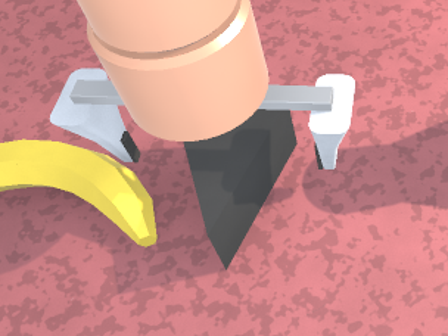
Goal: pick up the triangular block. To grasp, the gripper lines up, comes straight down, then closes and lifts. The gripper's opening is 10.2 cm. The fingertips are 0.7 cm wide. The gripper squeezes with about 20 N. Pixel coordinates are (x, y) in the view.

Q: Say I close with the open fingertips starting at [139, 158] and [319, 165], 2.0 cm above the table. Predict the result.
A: It's held firmly, and lifts cleanly.
